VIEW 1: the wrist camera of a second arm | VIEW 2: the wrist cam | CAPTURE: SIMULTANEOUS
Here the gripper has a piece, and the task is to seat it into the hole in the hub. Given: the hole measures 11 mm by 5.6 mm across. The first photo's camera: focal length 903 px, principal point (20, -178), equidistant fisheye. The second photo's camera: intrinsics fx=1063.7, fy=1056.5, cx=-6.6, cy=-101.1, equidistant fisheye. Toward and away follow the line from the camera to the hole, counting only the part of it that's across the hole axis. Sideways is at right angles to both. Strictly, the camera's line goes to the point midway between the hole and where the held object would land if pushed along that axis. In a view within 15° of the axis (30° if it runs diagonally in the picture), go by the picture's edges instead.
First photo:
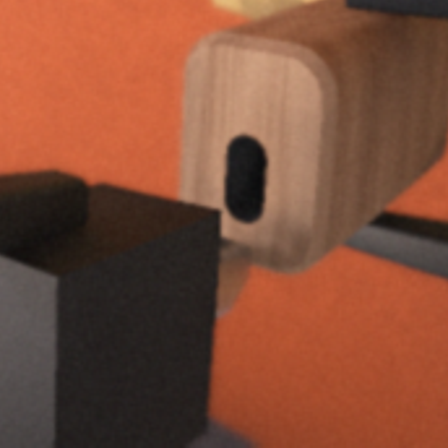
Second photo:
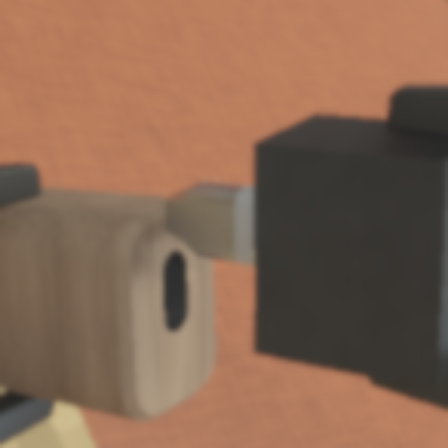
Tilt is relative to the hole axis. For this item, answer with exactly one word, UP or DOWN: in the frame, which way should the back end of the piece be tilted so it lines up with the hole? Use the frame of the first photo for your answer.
DOWN
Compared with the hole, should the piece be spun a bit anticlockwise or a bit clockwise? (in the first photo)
clockwise
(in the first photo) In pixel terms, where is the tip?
(242, 263)
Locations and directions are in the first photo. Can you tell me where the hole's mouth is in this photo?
(245, 179)
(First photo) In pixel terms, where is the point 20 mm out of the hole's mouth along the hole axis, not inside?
(130, 240)
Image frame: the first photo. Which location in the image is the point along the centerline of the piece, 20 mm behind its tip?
(130, 320)
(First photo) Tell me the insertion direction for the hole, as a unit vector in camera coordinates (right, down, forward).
[0.73, 0.00, 0.68]
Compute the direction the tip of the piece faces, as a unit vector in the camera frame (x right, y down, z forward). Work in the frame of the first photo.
[0.73, 0.07, 0.68]
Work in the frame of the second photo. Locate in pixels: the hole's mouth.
(175, 291)
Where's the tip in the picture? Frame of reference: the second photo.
(170, 213)
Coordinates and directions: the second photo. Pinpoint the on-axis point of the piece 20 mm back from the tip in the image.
(315, 236)
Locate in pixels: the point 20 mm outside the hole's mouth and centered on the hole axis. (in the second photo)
(318, 307)
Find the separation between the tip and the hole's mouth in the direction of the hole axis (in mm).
0.3
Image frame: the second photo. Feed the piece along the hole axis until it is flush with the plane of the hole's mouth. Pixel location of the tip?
(168, 213)
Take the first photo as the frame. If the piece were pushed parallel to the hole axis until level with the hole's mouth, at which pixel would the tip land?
(244, 262)
